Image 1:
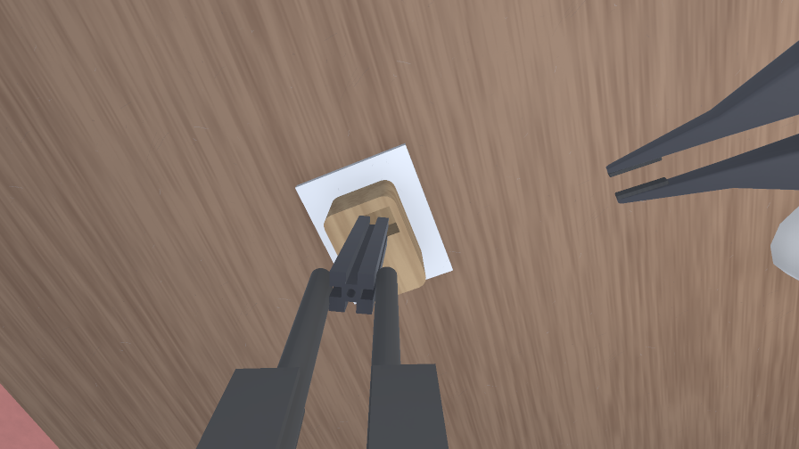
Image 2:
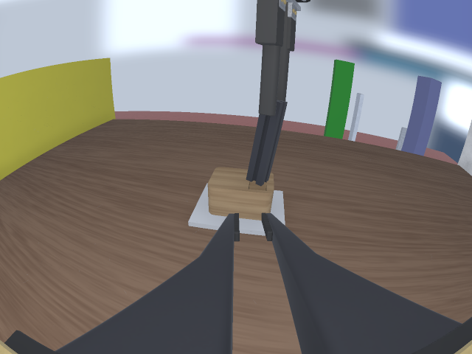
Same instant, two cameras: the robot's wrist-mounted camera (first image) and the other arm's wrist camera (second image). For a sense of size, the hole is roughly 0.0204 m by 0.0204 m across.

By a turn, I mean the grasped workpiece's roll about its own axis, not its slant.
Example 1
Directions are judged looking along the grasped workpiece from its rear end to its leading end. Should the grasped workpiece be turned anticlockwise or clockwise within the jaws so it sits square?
Anticlockwise

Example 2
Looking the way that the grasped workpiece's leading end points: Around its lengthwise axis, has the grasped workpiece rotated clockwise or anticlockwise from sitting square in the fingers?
Clockwise

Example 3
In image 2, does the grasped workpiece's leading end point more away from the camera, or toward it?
Away
